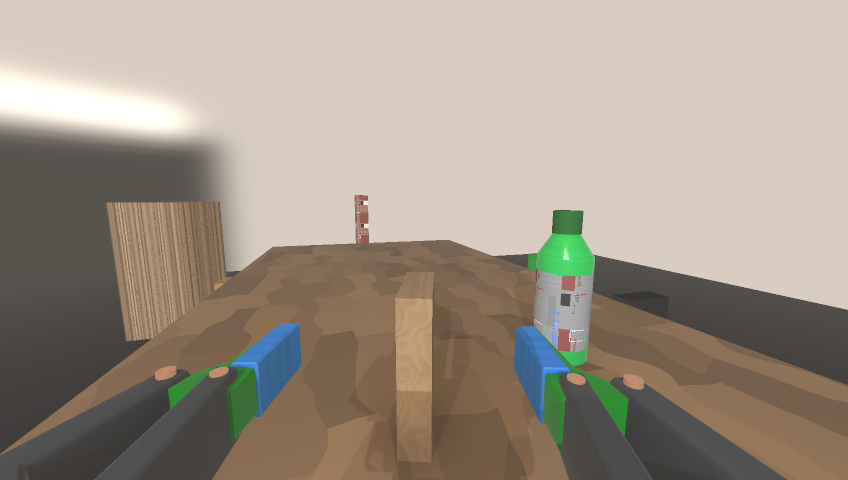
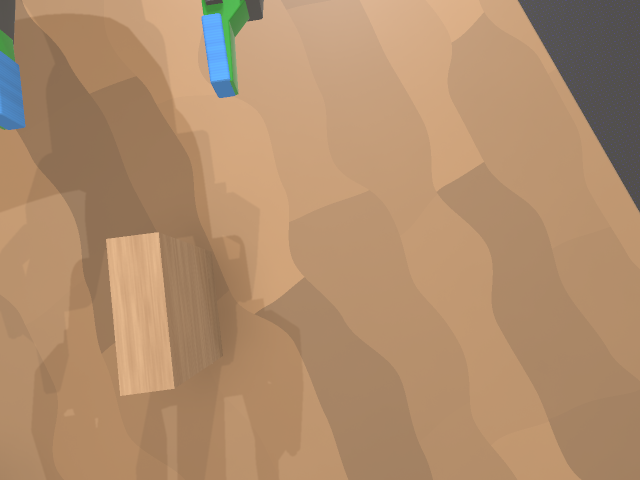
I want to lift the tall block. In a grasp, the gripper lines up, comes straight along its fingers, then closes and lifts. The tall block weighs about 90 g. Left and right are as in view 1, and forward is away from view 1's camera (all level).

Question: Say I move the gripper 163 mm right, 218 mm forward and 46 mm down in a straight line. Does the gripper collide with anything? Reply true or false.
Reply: true
